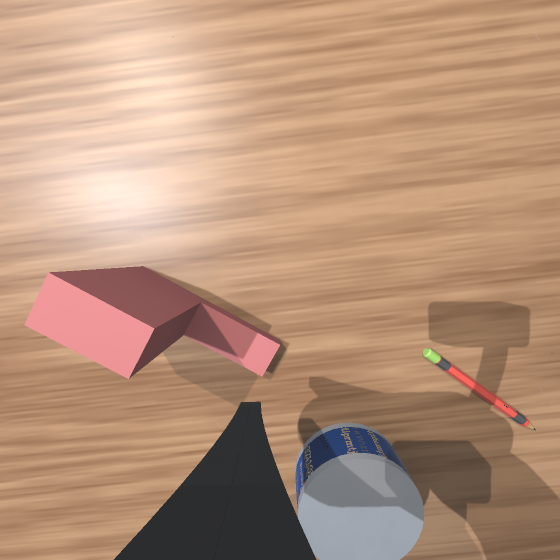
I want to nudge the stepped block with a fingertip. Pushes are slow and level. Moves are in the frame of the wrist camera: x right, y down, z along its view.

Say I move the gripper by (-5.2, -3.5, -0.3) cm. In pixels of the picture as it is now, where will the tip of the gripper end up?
(150, 341)

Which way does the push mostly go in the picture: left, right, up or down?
left

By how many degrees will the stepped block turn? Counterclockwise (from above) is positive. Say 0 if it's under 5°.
0
